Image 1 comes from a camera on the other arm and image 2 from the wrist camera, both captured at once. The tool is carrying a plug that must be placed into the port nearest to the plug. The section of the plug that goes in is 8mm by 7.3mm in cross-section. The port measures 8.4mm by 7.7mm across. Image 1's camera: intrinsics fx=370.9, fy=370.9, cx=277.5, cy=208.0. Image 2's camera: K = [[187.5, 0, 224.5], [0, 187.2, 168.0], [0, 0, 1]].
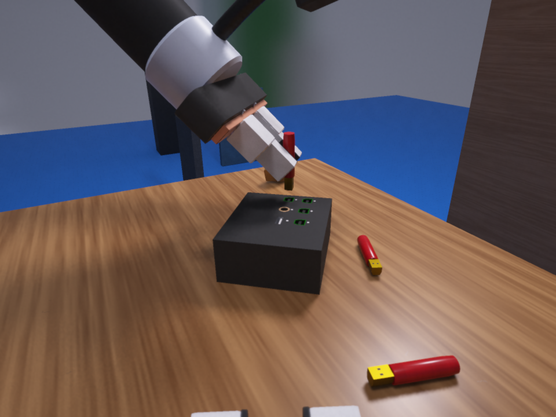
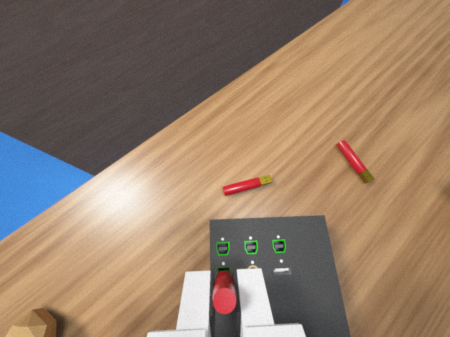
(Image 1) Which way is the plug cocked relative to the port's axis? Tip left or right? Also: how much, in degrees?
0°
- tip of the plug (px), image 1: (288, 188)
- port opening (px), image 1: (288, 199)
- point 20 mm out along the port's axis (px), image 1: (288, 178)
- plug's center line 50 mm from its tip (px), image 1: (289, 133)
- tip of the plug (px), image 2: (223, 276)
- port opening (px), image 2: (223, 273)
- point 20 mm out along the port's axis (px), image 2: (223, 279)
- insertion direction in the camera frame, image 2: [-0.01, 0.34, 0.94]
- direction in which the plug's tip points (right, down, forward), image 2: [-0.01, 0.34, 0.94]
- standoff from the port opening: 10.3 mm
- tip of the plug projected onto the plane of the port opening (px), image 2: (223, 273)
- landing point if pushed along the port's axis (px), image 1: (288, 199)
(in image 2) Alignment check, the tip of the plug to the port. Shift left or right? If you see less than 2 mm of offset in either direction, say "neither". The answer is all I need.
neither
